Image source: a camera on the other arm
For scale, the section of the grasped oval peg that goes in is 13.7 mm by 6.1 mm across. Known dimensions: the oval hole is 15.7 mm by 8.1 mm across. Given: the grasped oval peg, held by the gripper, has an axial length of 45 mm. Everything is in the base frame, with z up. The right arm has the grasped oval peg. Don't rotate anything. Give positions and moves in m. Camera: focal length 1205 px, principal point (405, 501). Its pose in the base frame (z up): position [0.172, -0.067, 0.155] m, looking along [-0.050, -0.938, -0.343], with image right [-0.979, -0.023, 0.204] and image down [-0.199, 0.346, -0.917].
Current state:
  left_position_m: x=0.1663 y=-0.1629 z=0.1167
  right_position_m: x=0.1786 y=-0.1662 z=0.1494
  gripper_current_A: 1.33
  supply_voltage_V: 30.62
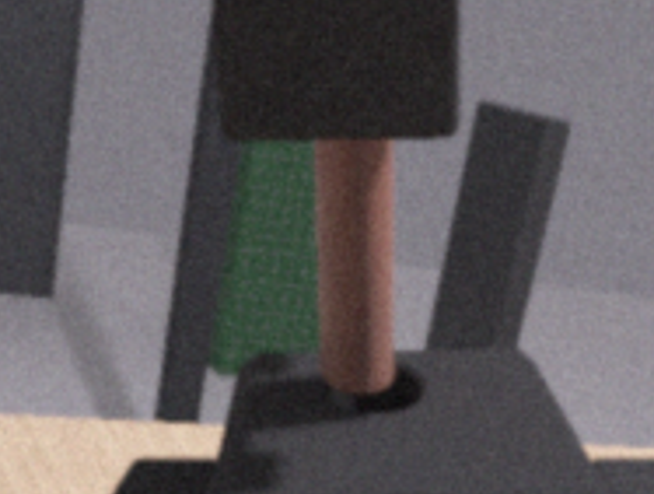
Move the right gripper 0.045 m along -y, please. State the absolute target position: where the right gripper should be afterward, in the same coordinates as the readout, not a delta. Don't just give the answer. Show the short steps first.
Now at x=0.1786 y=-0.1662 z=0.1494
Move by x=0.0000 y=-0.0450 z=0.0000
x: 0.1786 + 0.0000 = 0.1786
y: -0.1662 - 0.0450 = -0.2112
z: 0.1494 + 0.0000 = 0.1494
Answer: x=0.1786 y=-0.2112 z=0.1494

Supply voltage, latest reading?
30.62 V

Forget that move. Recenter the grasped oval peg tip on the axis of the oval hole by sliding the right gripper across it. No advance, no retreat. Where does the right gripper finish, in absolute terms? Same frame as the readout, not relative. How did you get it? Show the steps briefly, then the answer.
Now at x=0.1786 y=-0.1662 z=0.1494
Move by x=-0.0014 y=-0.0029 z=0.0004
x: 0.1786 - 0.0014 = 0.1772
y: -0.1662 - 0.0029 = -0.1691
z: 0.1494 + 0.0004 = 0.1498
Answer: x=0.1772 y=-0.1691 z=0.1498
